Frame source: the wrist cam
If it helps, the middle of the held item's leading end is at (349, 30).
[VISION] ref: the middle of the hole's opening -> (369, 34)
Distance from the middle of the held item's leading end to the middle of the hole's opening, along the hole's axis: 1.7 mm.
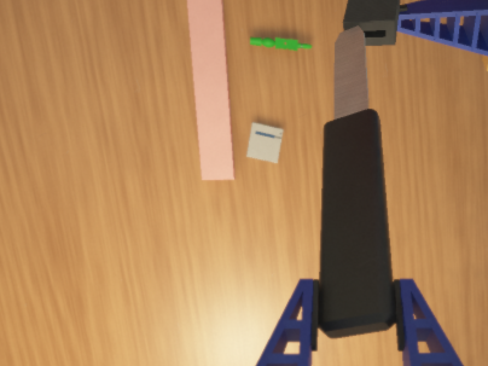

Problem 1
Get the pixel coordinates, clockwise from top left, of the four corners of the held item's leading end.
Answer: (339, 32), (358, 25), (359, 27), (340, 34)
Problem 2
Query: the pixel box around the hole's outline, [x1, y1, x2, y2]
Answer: [352, 30, 386, 38]
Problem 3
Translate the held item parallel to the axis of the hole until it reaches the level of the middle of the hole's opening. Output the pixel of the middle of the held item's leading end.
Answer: (349, 28)
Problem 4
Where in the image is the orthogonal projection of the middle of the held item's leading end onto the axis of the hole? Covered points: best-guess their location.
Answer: (369, 36)
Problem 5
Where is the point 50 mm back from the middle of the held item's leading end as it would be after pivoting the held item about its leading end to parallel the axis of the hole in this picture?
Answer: (334, 98)
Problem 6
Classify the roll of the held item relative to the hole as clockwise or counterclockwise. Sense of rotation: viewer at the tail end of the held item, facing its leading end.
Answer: counterclockwise
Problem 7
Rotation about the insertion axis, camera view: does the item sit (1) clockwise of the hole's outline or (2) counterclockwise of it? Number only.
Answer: 2
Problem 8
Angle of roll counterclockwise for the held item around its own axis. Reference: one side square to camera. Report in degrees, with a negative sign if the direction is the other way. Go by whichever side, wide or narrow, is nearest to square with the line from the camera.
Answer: +19
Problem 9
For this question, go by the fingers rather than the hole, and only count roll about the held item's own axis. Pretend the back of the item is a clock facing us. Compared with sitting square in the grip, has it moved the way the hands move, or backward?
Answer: It has moved backward, 22°.
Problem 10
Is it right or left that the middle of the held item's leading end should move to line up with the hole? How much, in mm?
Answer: right, 10 mm
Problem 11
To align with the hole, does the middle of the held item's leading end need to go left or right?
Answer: right
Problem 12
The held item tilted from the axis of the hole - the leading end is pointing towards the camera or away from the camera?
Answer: away
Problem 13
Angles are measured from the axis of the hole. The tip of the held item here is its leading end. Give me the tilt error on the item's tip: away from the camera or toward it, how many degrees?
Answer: Away from the camera, 2°
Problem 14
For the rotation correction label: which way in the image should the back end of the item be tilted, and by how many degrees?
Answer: Left, 7°
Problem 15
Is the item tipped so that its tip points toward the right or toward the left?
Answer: Its tip points toward the left.
